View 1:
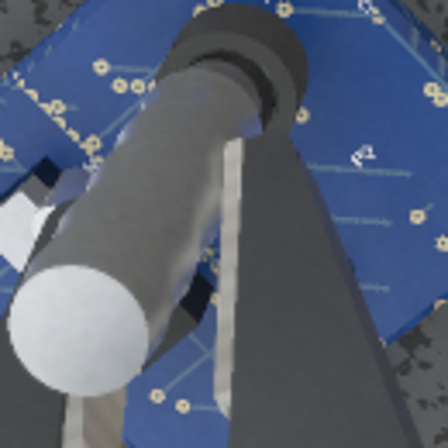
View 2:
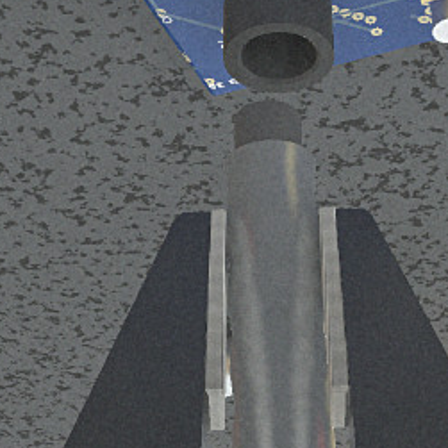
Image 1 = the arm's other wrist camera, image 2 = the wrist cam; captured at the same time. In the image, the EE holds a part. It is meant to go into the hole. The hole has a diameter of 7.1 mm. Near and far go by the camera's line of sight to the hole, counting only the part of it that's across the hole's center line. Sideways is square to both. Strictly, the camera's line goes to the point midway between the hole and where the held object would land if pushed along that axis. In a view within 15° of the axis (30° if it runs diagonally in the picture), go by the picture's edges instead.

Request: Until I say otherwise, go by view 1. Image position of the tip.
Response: (216, 101)
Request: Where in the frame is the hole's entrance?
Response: (225, 100)
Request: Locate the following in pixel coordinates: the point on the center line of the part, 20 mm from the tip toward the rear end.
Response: (145, 219)
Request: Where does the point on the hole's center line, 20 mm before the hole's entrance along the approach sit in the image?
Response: (169, 219)
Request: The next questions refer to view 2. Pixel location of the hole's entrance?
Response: (278, 59)
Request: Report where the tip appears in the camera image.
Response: (267, 118)
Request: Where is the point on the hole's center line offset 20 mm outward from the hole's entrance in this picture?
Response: (283, 244)
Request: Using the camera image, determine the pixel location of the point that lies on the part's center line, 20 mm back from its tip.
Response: (277, 314)
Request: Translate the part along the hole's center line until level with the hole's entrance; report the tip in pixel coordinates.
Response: (266, 71)
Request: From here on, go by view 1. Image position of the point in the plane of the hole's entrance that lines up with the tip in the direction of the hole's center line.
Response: (230, 72)
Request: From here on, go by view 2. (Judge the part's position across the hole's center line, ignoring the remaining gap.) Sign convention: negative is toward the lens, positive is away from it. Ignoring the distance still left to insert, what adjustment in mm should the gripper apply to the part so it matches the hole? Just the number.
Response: -2
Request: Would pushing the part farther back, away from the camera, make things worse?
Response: Yes
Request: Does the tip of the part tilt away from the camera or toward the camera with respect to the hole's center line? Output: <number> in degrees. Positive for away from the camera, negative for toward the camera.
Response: -2
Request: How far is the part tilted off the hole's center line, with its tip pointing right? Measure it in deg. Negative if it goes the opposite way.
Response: -1
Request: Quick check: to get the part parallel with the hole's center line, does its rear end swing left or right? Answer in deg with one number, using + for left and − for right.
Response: 1
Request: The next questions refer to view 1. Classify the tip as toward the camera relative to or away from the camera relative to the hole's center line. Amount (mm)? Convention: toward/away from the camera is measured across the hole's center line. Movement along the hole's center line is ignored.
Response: toward, 2 mm
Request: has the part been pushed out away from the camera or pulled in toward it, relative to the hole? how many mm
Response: pulled in toward the camera, 2 mm
